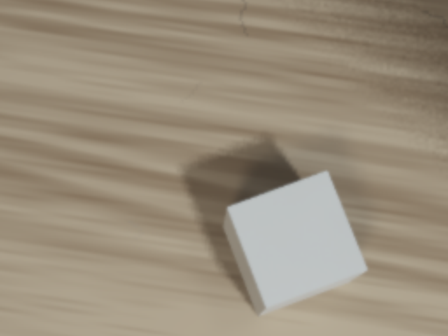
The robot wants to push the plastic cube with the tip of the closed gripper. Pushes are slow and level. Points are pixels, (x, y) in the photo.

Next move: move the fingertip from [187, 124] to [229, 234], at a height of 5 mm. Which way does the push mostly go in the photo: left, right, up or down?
down

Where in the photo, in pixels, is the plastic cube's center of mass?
[290, 247]

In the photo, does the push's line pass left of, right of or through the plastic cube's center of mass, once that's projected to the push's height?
Left of it

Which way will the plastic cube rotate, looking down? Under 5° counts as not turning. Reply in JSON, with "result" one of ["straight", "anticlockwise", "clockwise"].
{"result": "anticlockwise"}
